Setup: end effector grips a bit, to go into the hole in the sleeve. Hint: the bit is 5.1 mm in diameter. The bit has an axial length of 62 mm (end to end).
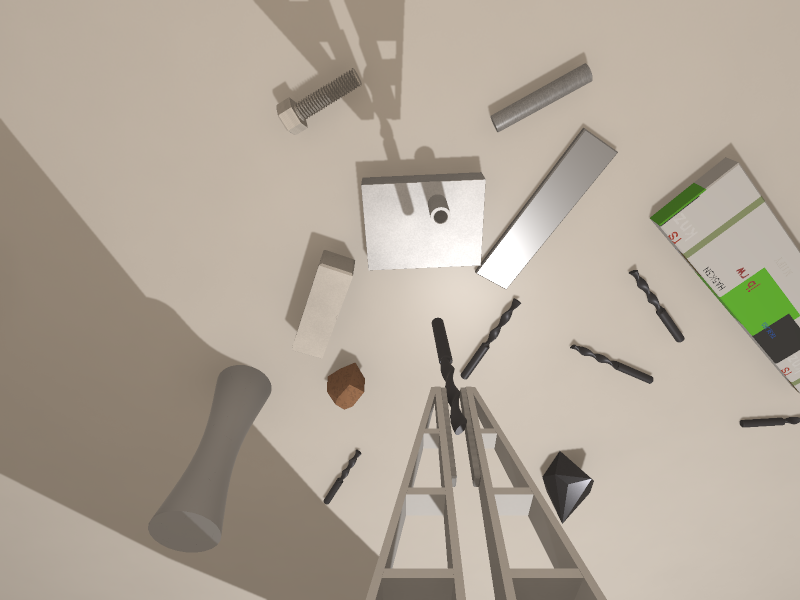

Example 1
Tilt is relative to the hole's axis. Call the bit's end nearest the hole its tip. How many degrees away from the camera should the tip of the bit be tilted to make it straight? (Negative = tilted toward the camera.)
-2°

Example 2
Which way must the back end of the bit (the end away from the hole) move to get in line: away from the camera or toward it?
Away from the camera

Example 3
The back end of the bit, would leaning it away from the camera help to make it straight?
Yes

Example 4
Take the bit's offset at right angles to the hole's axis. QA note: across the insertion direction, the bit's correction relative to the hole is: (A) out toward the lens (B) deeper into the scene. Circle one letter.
A

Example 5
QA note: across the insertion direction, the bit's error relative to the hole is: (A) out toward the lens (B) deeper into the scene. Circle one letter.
B

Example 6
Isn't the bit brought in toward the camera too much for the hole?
No

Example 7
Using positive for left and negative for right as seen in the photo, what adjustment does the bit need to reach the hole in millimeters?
-10.1 mm

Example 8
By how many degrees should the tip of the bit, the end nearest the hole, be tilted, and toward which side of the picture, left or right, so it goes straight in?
2° to the right

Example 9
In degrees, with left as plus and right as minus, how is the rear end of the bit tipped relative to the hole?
-2°
